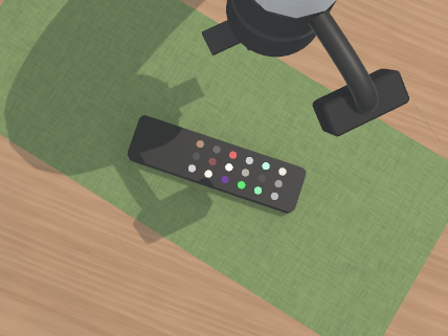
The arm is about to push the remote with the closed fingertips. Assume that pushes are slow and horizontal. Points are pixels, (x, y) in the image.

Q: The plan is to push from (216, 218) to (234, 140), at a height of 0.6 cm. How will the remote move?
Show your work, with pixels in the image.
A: In the image, it goes mostly up.
The center of mass is at (216, 164).
The push's line passes right of the center of mass.
Pushing up, right of the center of mass, turns it counterclockwise.
Answer: It slides, and turns counterclockwise by about 40° (seen from above).
